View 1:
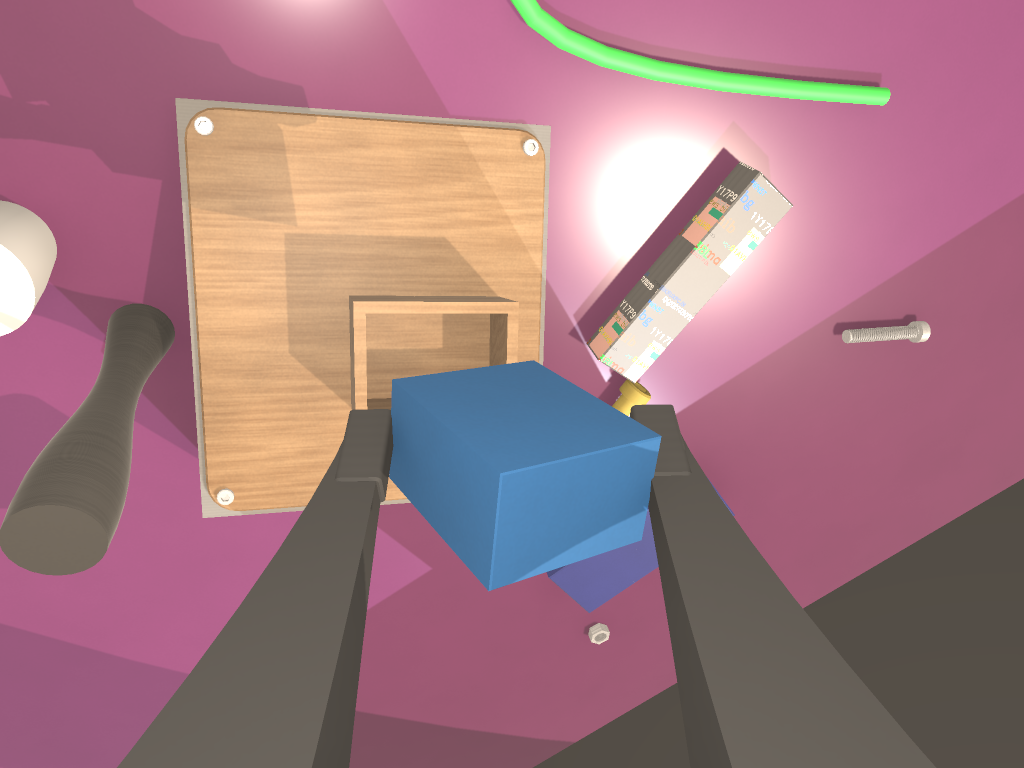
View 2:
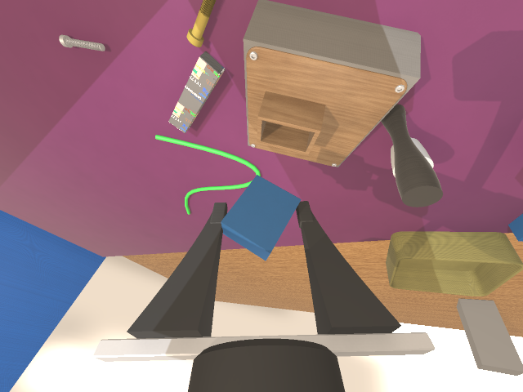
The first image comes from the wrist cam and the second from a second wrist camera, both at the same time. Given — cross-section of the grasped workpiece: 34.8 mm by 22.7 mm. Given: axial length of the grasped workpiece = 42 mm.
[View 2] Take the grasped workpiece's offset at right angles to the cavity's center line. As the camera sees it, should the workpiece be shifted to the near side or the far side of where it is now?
the far side

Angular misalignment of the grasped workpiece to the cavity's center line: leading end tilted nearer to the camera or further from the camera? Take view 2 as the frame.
Further

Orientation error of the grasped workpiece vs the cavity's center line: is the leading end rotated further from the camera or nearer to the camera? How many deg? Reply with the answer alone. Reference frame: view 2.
Further, 12 degrees

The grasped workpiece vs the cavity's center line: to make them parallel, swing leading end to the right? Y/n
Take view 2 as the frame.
No
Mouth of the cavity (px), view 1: x=438, y=363
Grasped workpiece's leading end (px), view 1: x=463, y=416
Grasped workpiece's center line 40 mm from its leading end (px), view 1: x=572, y=505
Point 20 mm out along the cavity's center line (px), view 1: x=451, y=375
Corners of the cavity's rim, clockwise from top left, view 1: x=365, y=313, x=507, y=313, x=505, y=409, x=367, y=414
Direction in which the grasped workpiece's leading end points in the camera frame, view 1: [-0.54, -0.36, 0.76]
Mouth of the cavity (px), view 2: x=285, y=137
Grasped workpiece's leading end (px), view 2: x=276, y=194
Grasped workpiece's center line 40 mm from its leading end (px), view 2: x=246, y=239
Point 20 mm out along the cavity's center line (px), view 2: x=280, y=158
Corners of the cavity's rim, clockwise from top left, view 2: x=261, y=120, x=315, y=132, x=305, y=152, x=260, y=141
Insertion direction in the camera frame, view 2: [0.24, -0.92, 0.30]
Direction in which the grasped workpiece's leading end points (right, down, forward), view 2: [0.51, -0.73, 0.46]
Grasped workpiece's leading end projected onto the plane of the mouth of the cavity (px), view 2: x=290, y=135
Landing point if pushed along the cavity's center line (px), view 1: x=427, y=375
